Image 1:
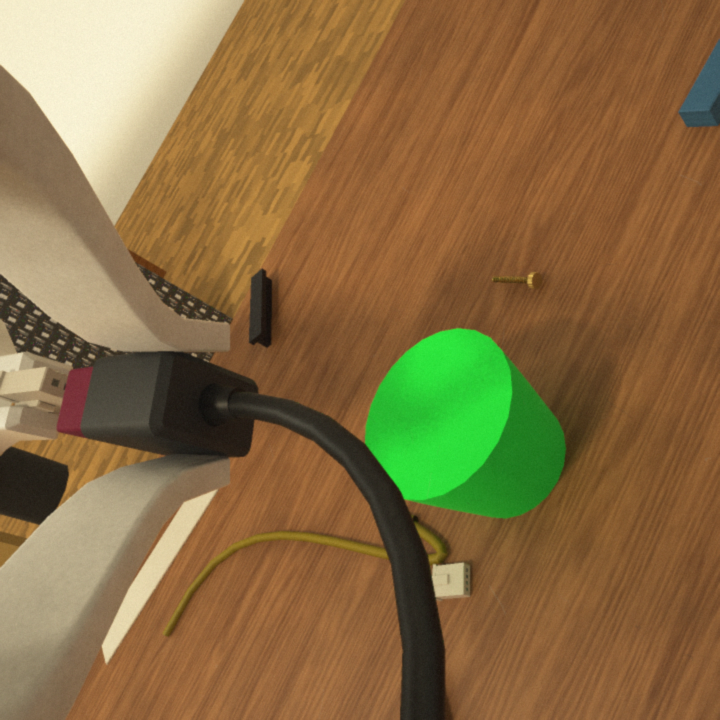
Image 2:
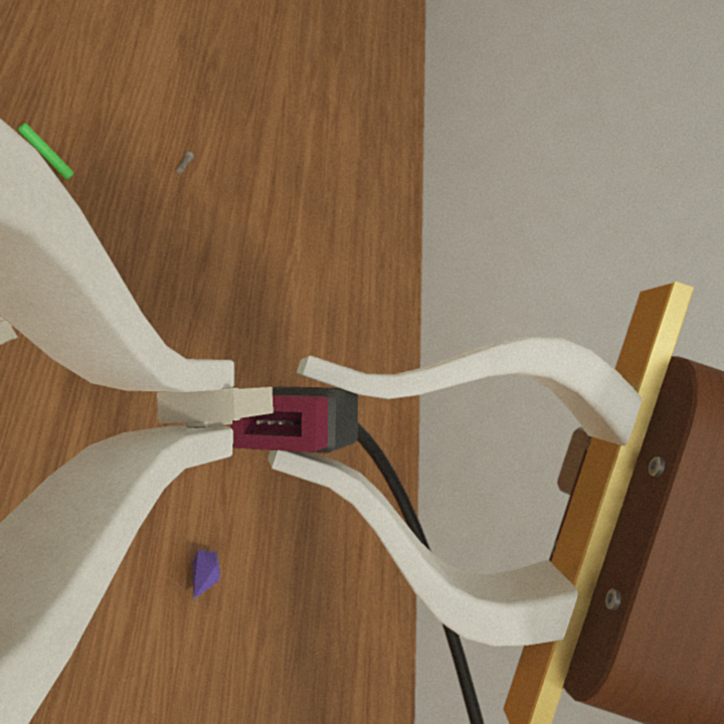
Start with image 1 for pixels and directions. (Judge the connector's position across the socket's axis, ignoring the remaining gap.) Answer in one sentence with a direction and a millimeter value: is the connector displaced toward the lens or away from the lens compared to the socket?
It is displaced 2.0 mm away from the lens.
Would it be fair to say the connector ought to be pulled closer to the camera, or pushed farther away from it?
pulled
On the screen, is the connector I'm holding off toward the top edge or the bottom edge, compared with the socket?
top
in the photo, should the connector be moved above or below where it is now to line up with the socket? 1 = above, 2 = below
2
